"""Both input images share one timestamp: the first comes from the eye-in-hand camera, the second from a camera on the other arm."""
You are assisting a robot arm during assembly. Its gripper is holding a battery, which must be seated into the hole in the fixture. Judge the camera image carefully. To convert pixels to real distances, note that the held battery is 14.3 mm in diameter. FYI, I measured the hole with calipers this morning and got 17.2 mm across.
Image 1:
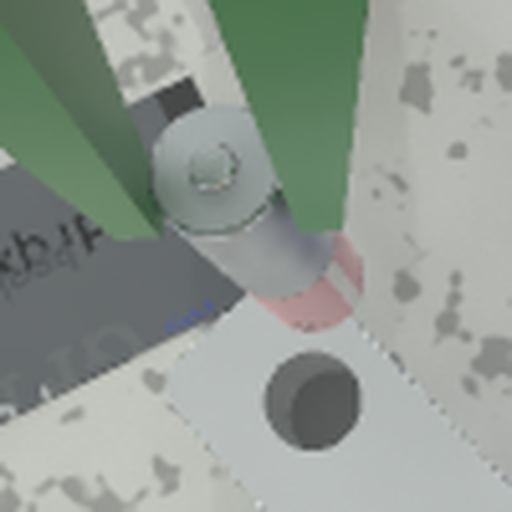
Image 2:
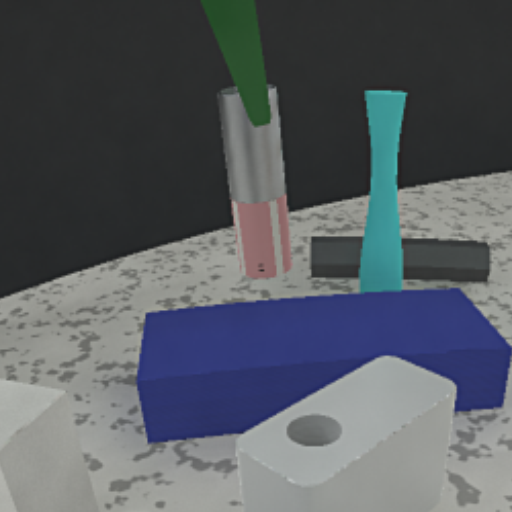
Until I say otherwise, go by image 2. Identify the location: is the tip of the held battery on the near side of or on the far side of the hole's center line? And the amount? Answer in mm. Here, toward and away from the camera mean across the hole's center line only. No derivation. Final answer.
5.7 mm to the far side
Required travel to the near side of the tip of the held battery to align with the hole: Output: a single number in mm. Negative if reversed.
5.7
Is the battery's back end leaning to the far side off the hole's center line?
No
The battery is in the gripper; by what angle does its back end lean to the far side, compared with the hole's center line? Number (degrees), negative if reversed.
-5
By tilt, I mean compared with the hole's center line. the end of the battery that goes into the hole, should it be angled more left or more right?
left
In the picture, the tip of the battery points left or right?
right
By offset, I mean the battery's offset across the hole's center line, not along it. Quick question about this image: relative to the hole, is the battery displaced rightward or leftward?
It's displaced leftward.
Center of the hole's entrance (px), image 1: (312, 400)
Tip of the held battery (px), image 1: (314, 281)
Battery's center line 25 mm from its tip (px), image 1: (272, 234)
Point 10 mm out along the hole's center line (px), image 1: (305, 395)
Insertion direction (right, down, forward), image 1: [0.08, 0.27, 0.96]
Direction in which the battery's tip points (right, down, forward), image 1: [0.17, 0.32, 0.93]
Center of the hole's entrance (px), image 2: (314, 430)
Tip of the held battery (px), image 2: (266, 268)
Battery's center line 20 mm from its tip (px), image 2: (258, 200)
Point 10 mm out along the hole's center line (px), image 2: (313, 402)
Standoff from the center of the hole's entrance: 50.7 mm
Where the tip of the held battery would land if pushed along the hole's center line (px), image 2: (274, 421)
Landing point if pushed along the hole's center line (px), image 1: (346, 331)
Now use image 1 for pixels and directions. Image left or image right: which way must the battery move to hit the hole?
Image left
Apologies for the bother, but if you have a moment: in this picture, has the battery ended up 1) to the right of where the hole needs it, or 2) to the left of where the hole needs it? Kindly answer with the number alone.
1
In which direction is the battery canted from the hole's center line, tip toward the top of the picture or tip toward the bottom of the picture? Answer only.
Down
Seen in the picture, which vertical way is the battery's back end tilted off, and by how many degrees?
Up, 3°
